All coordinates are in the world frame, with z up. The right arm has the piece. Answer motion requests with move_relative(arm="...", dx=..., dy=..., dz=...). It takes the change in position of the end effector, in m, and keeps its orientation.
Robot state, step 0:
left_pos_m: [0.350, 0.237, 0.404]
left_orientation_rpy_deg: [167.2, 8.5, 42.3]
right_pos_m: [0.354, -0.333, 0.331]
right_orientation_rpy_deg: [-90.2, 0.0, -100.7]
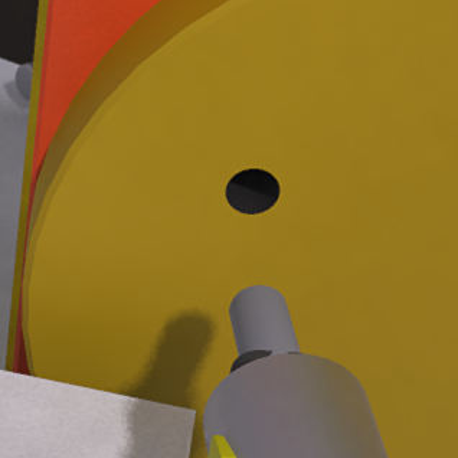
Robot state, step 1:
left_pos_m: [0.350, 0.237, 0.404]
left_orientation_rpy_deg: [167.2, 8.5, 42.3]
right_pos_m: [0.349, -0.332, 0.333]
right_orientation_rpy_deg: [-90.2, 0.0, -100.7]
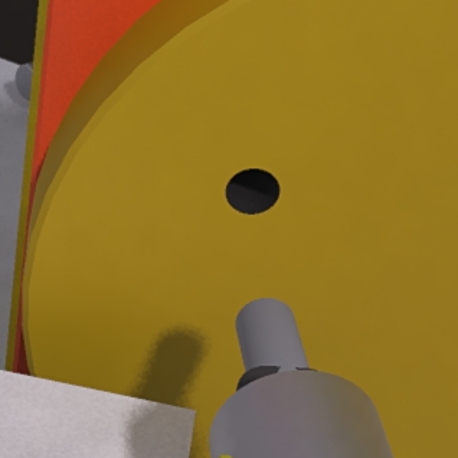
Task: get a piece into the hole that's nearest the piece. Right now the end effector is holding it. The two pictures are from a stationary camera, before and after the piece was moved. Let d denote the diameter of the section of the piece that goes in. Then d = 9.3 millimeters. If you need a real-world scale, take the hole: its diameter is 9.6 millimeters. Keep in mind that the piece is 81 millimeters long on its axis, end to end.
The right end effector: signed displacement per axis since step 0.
[-0.005, 0.001, 0.002]
